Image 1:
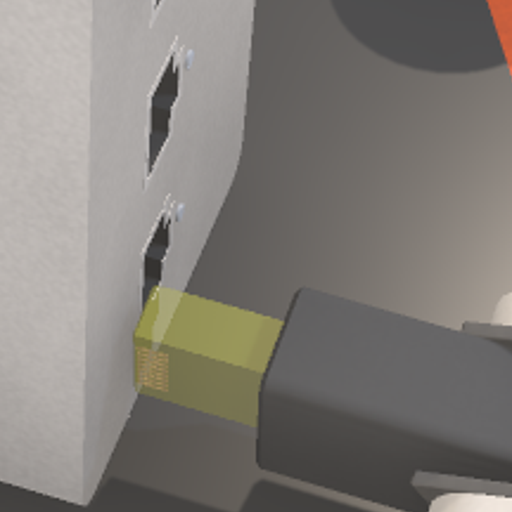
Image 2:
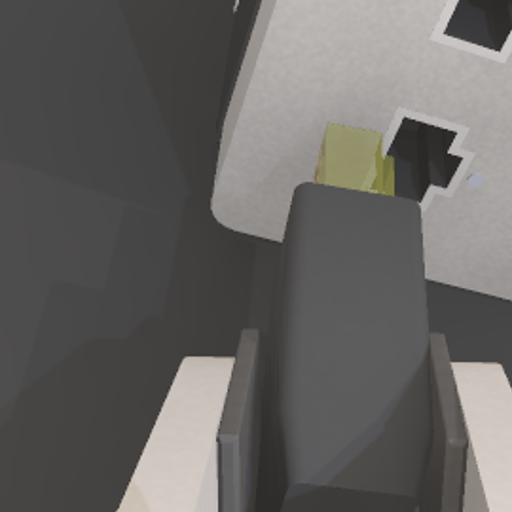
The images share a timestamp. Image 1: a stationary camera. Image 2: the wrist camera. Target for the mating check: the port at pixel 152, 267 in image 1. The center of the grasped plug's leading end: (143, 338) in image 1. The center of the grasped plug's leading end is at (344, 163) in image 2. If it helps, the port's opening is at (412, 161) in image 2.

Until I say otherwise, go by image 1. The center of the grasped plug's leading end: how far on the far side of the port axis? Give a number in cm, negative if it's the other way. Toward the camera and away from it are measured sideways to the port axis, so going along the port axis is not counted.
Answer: -0.4
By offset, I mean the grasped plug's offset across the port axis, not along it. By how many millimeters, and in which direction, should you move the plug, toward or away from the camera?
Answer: 4 mm away from the camera
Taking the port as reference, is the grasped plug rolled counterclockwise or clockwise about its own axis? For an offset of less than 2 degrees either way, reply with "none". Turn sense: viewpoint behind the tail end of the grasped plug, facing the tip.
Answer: counterclockwise
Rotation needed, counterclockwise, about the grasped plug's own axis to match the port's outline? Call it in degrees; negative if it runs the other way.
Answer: -7
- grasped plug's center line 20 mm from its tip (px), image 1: (320, 390)
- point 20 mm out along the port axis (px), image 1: (328, 318)
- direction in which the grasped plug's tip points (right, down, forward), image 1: [-0.94, -0.29, 0.15]
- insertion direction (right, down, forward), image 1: [-0.94, -0.29, 0.15]
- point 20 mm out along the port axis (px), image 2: (419, 276)
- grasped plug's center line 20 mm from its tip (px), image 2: (342, 281)
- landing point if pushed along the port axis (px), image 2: (344, 154)
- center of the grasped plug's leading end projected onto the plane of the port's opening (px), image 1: (127, 333)
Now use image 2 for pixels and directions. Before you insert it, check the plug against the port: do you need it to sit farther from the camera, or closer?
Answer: Farther
